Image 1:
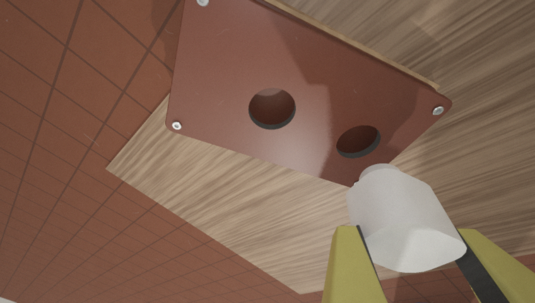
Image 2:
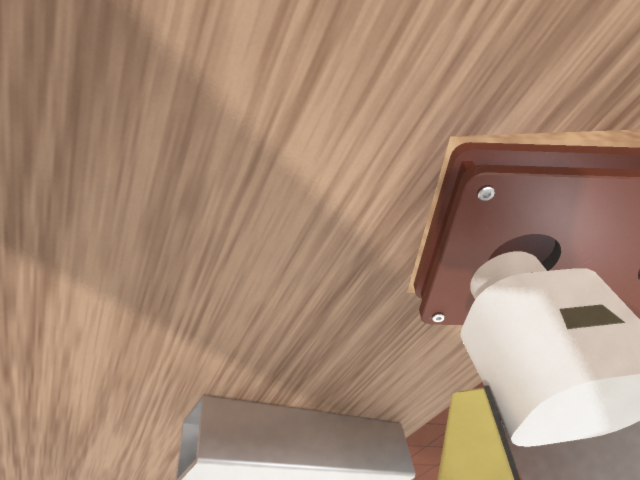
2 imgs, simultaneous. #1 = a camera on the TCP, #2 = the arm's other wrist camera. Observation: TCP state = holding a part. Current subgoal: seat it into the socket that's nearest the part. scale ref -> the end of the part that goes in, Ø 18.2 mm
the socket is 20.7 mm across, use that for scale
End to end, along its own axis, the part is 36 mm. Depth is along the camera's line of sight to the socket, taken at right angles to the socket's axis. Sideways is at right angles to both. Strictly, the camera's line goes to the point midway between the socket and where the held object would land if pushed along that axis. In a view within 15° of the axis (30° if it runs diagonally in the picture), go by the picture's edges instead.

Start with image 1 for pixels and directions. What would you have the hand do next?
Tilt the part's back end 6° right and 7° farther from the camera, pivoting on its tip. Move the part 1.2 mm left and 14.1 mm closer to the camera. Then push it straight in.
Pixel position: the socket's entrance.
[358, 142]
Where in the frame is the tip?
[379, 177]
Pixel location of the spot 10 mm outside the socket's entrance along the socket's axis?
[365, 156]
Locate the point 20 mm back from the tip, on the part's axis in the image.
[392, 211]
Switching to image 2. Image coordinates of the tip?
[502, 275]
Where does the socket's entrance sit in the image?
[523, 260]
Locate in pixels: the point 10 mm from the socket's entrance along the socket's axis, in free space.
[536, 285]
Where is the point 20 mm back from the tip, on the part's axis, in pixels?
[547, 340]
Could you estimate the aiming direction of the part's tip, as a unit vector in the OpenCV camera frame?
[-0.14, -0.65, 0.74]
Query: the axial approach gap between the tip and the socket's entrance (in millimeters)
12.6
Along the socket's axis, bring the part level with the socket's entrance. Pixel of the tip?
[488, 243]
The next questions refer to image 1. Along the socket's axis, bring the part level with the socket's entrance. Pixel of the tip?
[369, 159]
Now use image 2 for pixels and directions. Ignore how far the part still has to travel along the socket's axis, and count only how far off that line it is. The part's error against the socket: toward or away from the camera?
Toward
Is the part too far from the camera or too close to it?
Too close to the camera, by 12.5 mm.
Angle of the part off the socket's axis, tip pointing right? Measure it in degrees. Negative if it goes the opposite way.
-8
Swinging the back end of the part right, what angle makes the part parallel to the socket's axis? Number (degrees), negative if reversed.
-8
